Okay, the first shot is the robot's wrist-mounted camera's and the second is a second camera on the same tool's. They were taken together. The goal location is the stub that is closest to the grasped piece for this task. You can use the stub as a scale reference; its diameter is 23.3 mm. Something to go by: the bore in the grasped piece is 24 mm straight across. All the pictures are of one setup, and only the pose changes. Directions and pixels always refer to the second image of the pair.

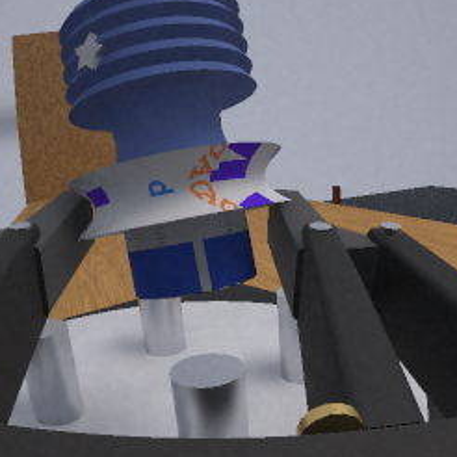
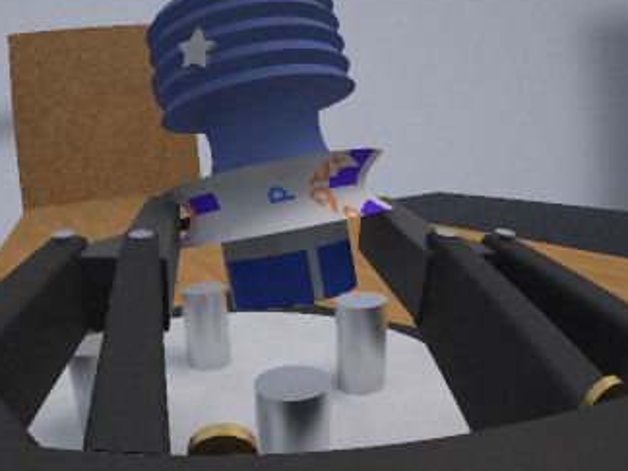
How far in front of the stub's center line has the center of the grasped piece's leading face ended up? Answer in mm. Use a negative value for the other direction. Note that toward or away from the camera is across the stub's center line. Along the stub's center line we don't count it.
10
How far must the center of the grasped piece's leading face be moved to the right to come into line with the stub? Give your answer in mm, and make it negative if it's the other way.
-2
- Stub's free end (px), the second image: (292, 381)

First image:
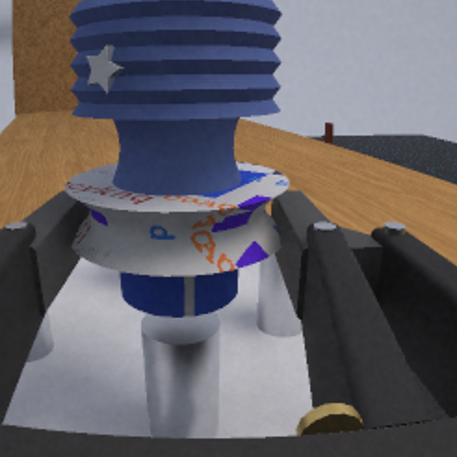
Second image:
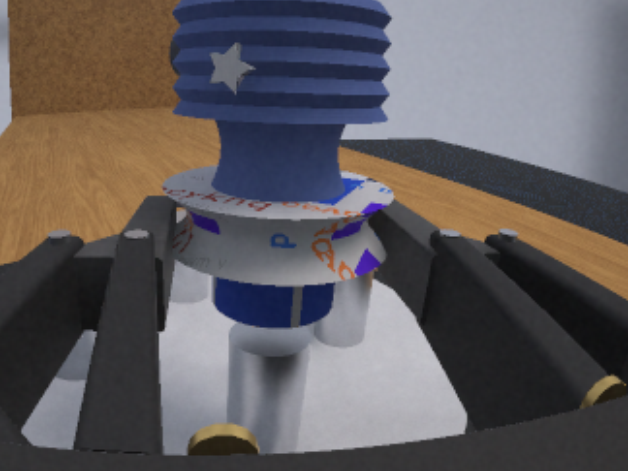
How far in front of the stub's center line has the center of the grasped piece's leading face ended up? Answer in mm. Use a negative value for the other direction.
0
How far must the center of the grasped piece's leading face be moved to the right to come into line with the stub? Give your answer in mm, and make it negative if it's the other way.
0
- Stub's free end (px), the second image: (270, 334)

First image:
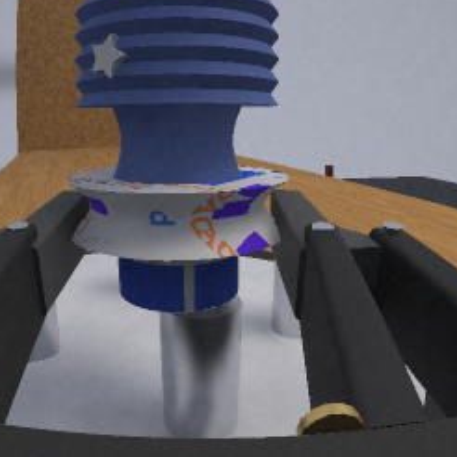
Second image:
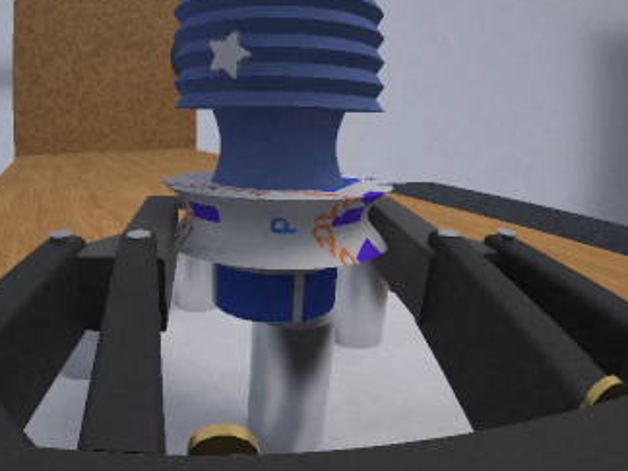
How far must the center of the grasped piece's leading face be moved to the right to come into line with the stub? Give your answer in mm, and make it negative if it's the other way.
6
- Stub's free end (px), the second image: (294, 311)

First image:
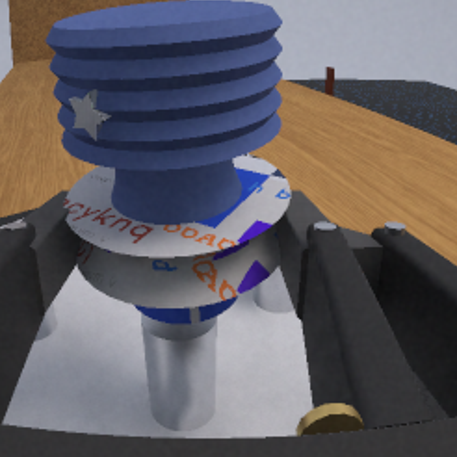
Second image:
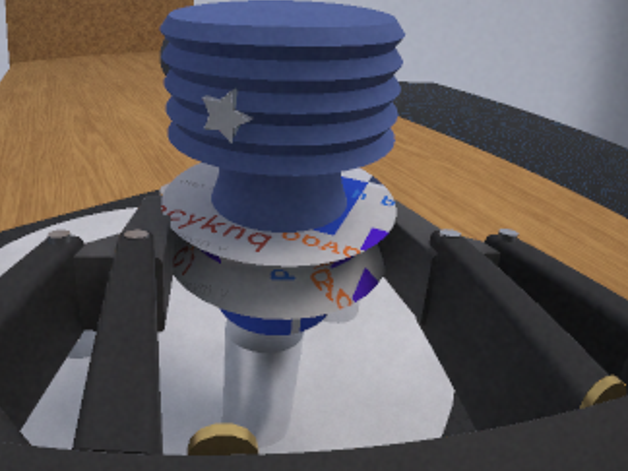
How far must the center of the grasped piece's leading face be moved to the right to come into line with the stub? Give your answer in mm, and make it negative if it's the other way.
-2
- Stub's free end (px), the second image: (264, 327)

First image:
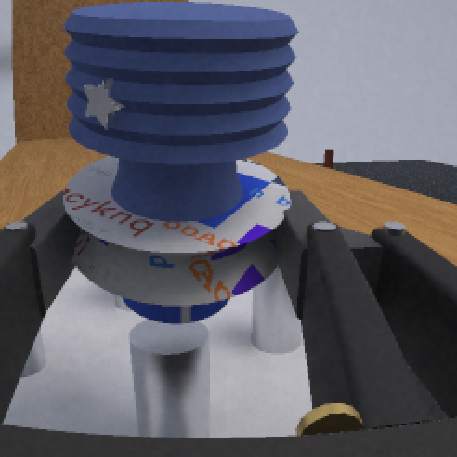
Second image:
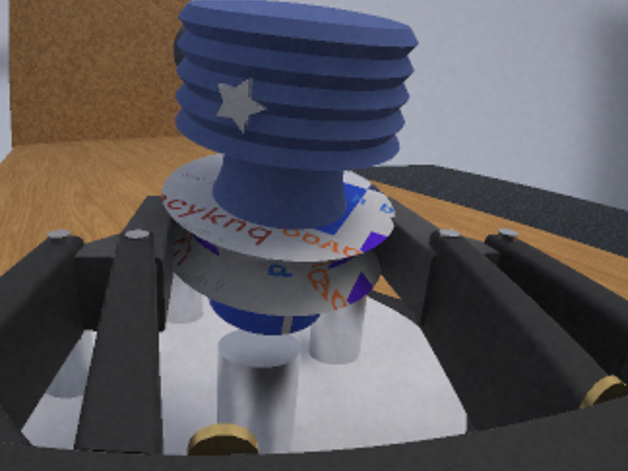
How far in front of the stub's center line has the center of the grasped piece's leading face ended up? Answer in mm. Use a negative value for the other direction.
-6
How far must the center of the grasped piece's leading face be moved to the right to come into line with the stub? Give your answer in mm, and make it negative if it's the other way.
-1
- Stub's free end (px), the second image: (259, 346)

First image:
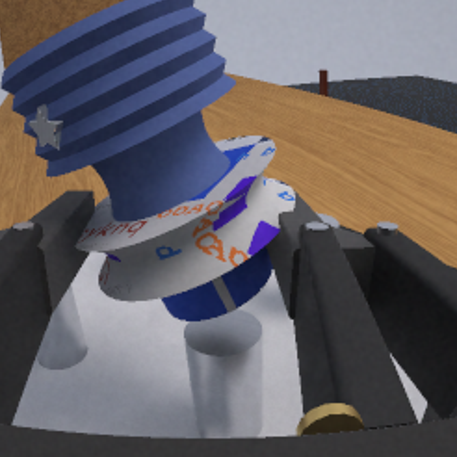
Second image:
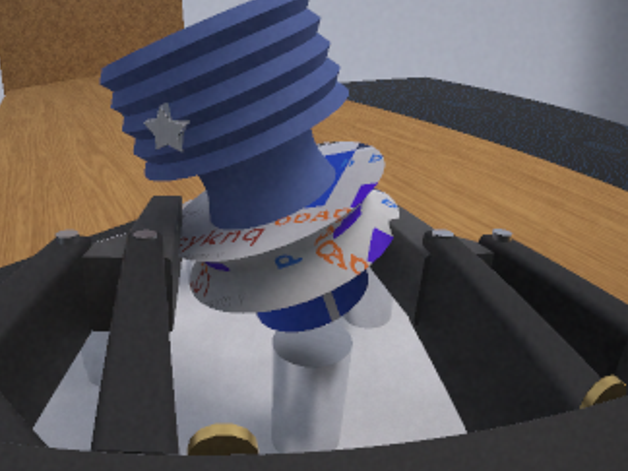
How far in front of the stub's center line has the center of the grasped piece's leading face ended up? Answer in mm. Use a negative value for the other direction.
-3
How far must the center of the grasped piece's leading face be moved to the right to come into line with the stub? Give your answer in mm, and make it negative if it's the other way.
1
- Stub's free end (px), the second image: (312, 341)
